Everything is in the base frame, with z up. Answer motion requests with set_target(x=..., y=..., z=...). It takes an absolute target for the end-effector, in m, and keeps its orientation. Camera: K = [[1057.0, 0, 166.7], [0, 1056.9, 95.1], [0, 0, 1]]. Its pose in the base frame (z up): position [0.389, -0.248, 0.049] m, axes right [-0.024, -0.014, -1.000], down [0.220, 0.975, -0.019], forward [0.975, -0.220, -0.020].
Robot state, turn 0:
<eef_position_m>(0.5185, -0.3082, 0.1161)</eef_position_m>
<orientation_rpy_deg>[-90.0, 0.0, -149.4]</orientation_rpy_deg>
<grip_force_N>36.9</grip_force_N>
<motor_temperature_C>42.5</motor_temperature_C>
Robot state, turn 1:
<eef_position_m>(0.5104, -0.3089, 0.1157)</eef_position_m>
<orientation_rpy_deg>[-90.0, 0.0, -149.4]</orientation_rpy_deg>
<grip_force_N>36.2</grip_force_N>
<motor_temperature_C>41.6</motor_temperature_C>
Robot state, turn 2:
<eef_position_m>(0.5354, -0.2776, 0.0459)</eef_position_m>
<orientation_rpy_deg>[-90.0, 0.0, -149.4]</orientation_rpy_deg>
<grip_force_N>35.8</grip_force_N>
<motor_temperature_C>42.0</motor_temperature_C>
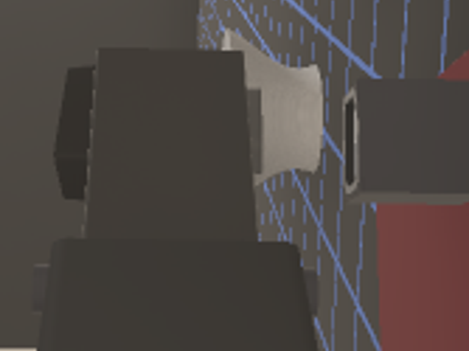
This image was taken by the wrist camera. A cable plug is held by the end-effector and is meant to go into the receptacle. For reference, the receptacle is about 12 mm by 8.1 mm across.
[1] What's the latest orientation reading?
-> [-90.0, 0.0, -149.4]
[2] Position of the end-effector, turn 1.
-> (0.5104, -0.3089, 0.1157)
